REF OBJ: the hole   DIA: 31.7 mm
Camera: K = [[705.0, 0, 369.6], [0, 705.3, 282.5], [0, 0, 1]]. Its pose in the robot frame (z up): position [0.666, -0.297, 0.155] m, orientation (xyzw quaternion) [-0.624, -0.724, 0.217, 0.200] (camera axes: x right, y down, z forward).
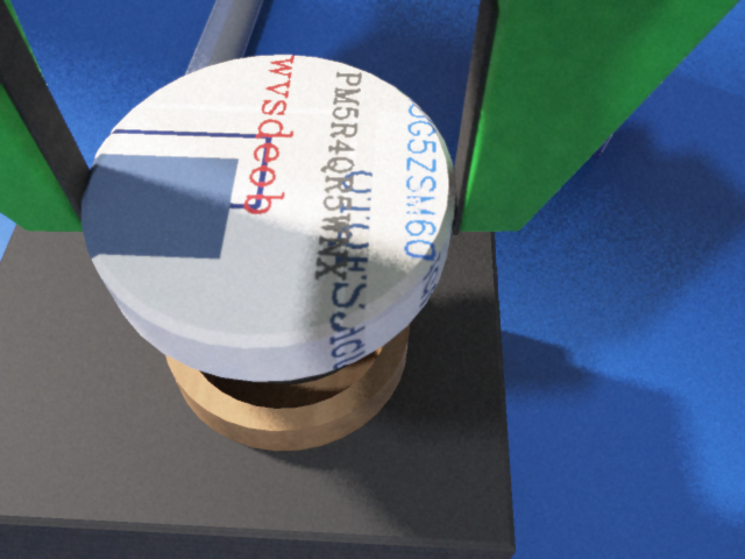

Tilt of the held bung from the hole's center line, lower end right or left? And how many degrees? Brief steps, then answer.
Lower end at (291, 296)
20 mm back along its center line: (276, 215)
If it were straight, that would be at (280, 209)
The difference has a component of 4.2 px left
At about 7.98 px/mm, that's 4.2 / 7.98 = 0.5 mm
Its upper end leans asin(0.5 / 20) = 1° that way, so its lower end points right
Final answer: 1 deg right
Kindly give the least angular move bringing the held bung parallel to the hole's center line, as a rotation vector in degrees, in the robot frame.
[-1, -3, 0]
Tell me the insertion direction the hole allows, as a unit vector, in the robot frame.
[0.00, 0.00, -1.00]
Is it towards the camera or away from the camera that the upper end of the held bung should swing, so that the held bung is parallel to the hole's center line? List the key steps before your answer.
If it were straight, the held bung would be seen about 34° from end-on
It's seen about 31° from end-on
Its upper end leans 34 - 31 = 3° towards the camera, so its lower end points away from the camera
Final answer: away
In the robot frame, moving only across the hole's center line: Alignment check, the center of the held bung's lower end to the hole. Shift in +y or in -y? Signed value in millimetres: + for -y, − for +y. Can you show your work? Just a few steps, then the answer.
Move right ≈ -1.0 mm, along [-0.32, 0.95, 0.00]
Move away from the camera ≈ 0.2 mm, along [-0.95, -0.32, 0.00]
y: -1.0 × 0.95 + 0.2 × -0.32 = -1.0 mm
Final answer: 1.0
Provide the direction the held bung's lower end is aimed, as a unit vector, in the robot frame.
[-0.05, 0.01, -1.00]
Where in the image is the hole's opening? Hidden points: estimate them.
(287, 314)
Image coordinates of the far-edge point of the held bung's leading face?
(280, 221)
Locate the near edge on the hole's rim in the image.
(299, 407)
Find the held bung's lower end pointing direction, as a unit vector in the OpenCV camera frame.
[0.00, 0.53, 0.85]
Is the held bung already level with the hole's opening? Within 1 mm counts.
no
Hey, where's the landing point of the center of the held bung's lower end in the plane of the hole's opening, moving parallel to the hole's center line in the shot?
(294, 314)
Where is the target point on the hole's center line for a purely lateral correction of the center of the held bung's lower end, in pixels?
(284, 296)
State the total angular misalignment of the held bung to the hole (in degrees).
3
